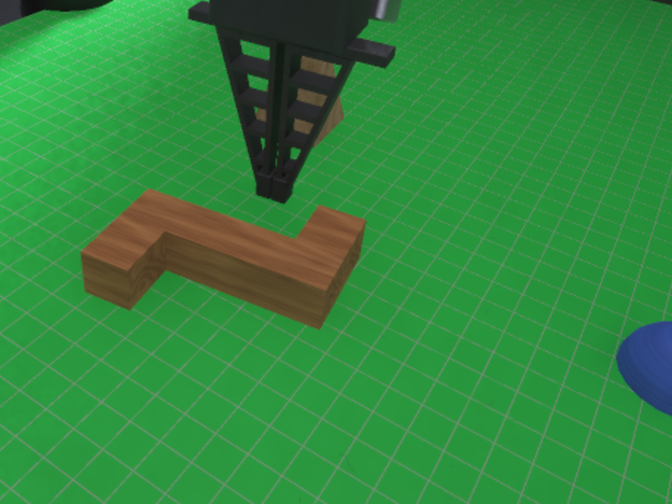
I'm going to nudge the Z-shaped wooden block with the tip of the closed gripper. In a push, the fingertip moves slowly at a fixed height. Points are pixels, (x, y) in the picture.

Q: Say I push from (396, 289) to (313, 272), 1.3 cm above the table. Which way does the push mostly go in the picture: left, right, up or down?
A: left

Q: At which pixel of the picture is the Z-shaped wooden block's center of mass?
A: (229, 255)

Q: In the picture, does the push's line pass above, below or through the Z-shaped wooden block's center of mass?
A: Through it

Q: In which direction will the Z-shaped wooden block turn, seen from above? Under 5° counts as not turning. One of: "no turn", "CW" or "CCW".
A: no turn
